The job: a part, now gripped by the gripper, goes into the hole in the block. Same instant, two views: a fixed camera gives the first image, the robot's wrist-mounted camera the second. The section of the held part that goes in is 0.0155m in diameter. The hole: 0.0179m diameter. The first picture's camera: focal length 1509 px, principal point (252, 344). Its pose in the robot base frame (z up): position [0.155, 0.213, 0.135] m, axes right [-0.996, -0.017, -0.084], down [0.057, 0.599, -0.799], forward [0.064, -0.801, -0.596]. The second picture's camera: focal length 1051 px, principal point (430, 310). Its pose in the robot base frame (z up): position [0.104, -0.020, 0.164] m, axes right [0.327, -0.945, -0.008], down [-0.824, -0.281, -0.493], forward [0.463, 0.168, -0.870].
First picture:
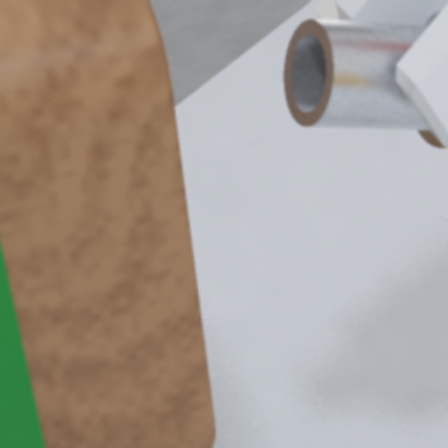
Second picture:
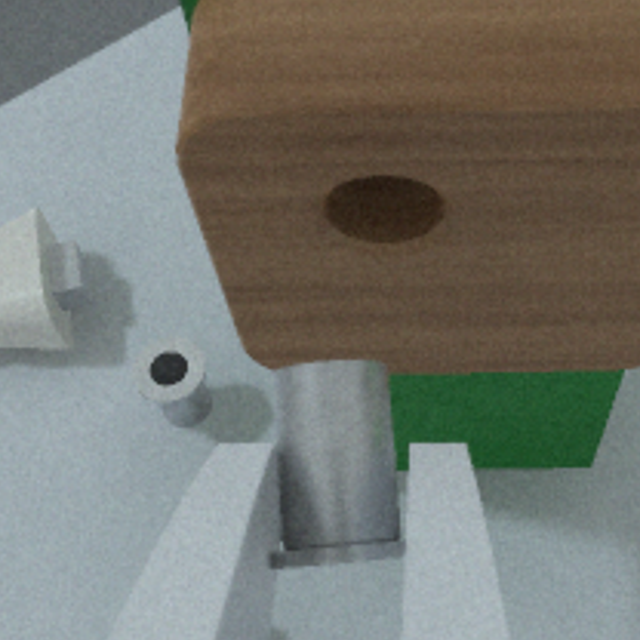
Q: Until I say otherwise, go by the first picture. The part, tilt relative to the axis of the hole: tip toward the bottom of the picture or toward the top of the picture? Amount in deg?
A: 13.6° up

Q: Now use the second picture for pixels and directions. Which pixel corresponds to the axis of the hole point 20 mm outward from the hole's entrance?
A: (383, 338)

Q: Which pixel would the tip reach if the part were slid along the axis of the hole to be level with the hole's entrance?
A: (335, 218)

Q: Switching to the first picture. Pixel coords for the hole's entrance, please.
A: (129, 93)

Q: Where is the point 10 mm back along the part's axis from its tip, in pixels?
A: (367, 75)

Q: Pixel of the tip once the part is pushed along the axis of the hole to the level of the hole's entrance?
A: (142, 112)

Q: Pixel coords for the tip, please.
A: (307, 73)

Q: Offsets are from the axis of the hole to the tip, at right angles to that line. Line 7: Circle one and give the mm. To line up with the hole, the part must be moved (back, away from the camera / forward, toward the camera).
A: Back, away from the camera, 6.5 mm

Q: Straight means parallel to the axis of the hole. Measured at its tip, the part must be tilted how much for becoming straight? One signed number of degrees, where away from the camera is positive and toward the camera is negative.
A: +12.0°

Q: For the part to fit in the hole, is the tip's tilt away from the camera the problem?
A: No

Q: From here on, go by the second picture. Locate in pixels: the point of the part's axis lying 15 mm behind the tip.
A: (338, 481)

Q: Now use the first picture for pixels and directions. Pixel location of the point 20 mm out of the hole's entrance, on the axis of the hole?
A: (259, 63)

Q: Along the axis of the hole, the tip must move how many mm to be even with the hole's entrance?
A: 24.9 mm

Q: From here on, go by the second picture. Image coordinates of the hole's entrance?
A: (384, 218)

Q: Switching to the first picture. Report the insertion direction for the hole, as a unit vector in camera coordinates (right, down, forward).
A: [-0.94, 0.26, -0.21]

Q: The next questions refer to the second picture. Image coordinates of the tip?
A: (330, 370)
